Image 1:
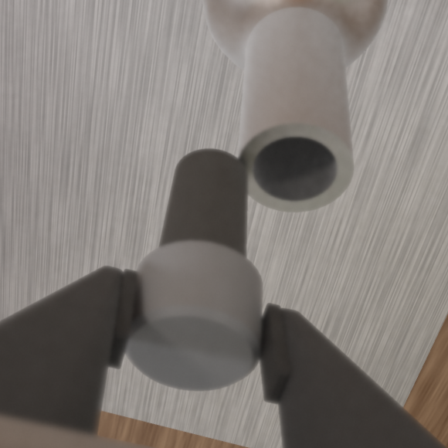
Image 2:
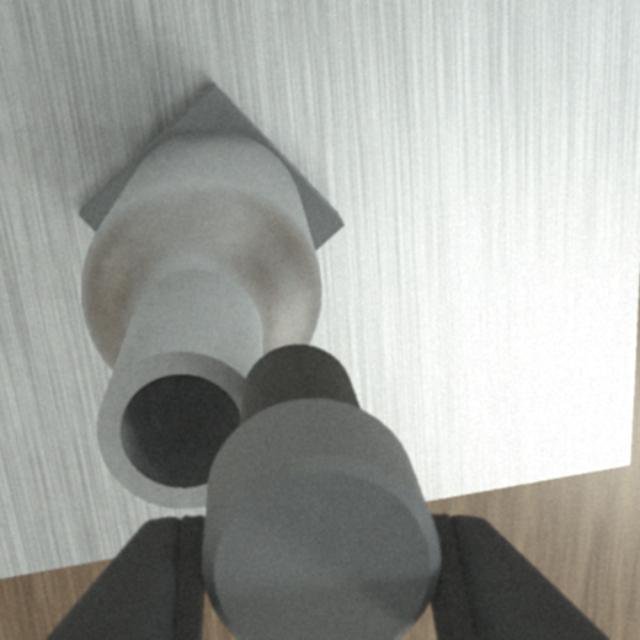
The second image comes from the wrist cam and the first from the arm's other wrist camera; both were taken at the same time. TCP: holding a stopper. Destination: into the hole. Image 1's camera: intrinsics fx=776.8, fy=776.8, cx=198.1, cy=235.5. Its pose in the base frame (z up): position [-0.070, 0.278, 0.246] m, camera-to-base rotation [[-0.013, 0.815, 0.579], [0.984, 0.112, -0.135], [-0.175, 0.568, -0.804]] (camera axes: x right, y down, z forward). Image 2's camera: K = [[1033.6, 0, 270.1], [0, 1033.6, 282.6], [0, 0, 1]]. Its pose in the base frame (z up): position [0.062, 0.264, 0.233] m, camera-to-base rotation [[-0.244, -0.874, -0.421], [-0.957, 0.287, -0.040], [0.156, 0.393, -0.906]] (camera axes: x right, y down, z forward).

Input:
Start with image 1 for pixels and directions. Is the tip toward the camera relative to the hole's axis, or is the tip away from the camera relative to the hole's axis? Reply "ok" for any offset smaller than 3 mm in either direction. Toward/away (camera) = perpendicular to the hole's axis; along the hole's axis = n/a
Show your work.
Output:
Image 1: tip at (211, 177), hole at (294, 170)
Image 2: tip at (297, 396), hole at (181, 432)
Let g be the gap along the axis, d the offset away from image 1's camera, and s the offset to the right in image 1
s ≈ -14.3 mm
In image 1 it looks 1.1 mm out along the axis: 0.65 g + 0.76 d + 0.06 s = 1.1
In image 2 it looks -5.8 mm out along the axis: 0.4 g - 0.84 d + 0.37 s = -5.8
Solving: g = 1.5 mm, d = 1.3 mm
Final answer: ok
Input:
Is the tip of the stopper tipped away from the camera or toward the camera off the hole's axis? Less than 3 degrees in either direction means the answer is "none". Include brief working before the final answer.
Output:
If it were straight, the stopper would be seen about 41° from end-on
It's seen about 41° from end-on
Its tail end leans 41 - 41 = 0°
Final answer: none
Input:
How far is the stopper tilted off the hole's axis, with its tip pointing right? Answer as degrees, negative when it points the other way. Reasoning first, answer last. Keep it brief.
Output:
Tip at (211, 177)
30 mm back along its center line: (195, 311)
If it were straight, that would be at (195, 312)
The difference has a component of 0.3 px left
At about 6.83 px/mm, that's 0.3 / 6.83 = 0.0 mm
Its tail end leans asin(0.0 / 30) = 0° that way
Final answer: 0
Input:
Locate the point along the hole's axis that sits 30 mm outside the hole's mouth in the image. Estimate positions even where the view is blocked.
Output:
(295, 304)
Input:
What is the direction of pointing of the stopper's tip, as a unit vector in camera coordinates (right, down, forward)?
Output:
[0.09, -0.71, 0.70]
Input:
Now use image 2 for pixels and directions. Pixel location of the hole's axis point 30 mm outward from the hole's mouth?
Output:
(162, 566)
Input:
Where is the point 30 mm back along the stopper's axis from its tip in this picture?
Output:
(315, 523)
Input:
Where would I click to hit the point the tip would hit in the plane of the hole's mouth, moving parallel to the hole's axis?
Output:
(297, 391)
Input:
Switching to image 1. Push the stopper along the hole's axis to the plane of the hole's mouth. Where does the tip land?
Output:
(211, 171)
